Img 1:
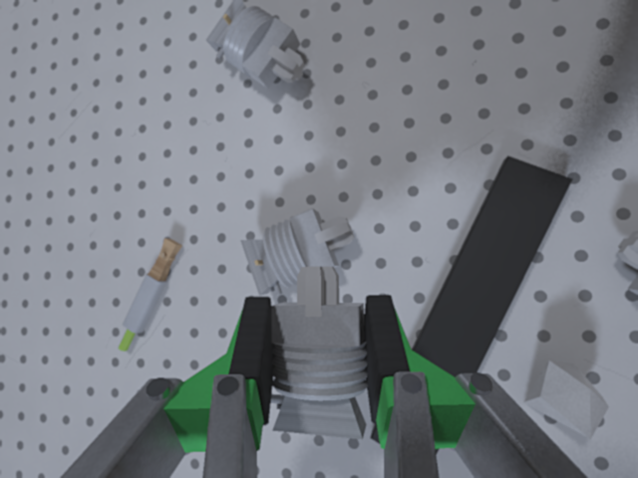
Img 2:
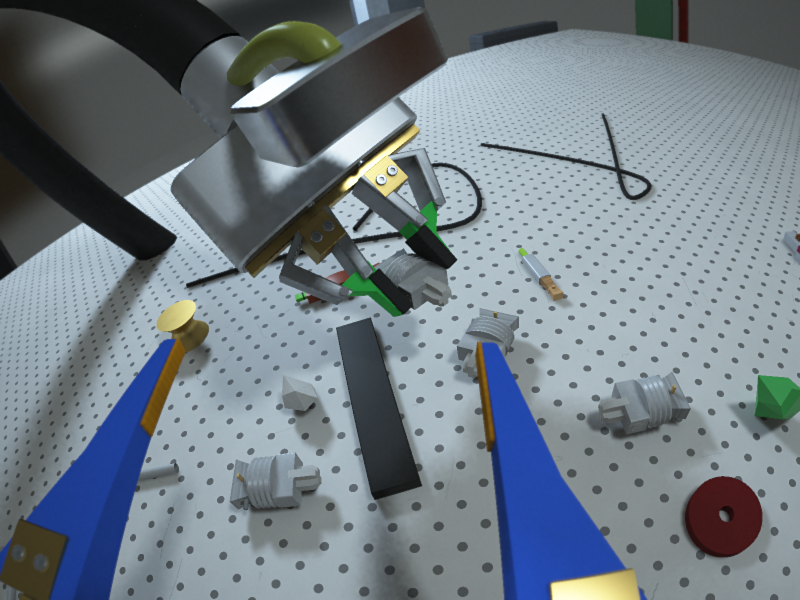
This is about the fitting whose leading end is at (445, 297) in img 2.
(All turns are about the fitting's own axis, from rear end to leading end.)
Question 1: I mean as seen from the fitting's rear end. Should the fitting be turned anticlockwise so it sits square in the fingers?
no
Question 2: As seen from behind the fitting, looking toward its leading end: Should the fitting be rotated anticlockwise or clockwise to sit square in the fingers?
clockwise
